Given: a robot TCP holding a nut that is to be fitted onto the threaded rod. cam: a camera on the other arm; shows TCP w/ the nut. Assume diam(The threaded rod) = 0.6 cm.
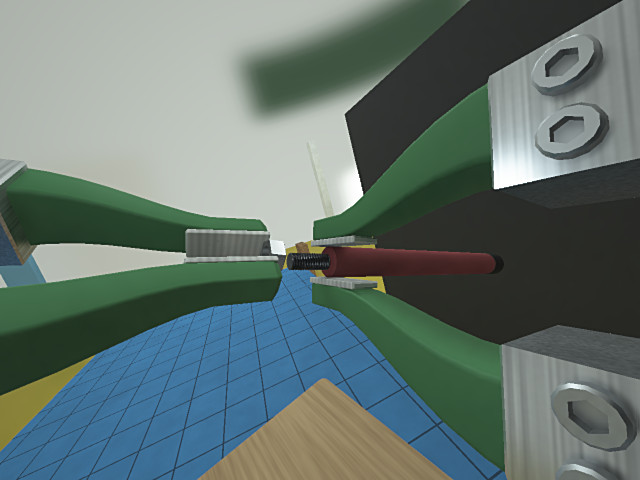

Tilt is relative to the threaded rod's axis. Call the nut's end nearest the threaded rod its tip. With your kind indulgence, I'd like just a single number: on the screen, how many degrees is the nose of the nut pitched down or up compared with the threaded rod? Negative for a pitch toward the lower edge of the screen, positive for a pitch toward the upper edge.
-5°

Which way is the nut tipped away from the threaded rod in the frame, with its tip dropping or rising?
dropping

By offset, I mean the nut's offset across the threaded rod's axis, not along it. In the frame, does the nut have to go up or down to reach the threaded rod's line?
It has to go down in the frame.

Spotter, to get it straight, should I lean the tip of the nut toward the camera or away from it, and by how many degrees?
Toward the camera, 4°

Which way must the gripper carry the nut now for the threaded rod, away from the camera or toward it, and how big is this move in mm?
Toward the camera, 2 mm.
